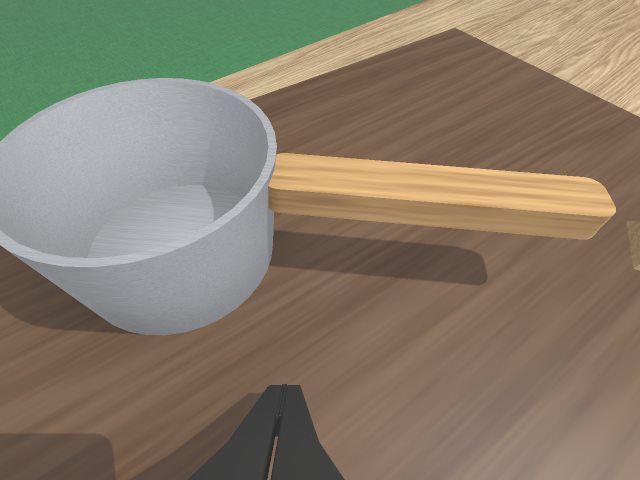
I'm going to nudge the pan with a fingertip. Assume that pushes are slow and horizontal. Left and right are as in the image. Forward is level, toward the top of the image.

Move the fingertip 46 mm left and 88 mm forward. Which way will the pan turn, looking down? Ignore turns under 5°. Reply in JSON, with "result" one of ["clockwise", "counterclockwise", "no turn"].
{"result": "counterclockwise"}

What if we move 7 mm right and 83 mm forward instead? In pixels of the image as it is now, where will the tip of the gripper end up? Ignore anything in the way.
(307, 228)

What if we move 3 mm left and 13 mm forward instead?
(278, 360)
